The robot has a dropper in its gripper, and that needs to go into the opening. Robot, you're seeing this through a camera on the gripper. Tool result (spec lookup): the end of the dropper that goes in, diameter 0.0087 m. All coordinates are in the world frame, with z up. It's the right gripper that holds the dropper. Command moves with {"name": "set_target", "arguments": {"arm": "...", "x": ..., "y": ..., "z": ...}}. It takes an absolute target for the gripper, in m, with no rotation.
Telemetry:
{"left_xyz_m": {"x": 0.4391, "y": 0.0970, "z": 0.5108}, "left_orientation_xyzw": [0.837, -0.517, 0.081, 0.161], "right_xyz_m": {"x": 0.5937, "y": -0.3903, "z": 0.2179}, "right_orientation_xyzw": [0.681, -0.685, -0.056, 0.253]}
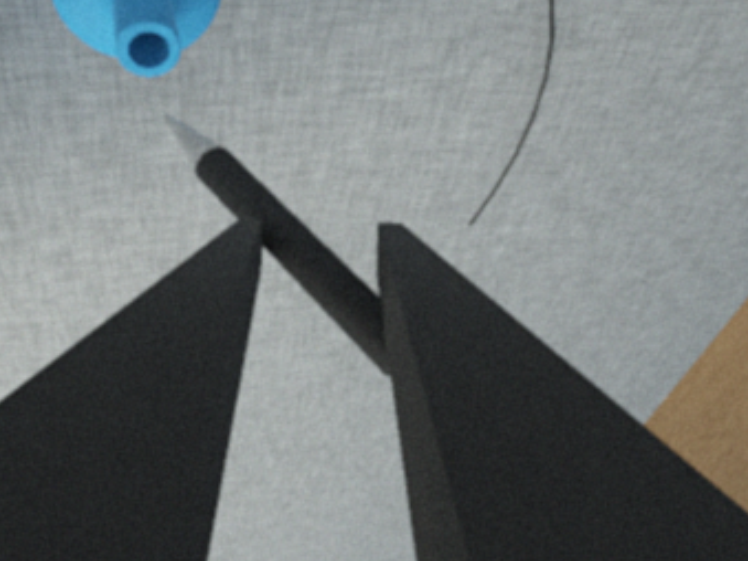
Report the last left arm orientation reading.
[0.837, -0.517, 0.081, 0.161]
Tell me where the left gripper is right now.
{"x": 0.4391, "y": 0.0970, "z": 0.5108}
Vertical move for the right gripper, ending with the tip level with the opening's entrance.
{"name": "set_target", "arguments": {"arm": "right", "x": 0.5937, "y": -0.3903, "z": 0.1942}}
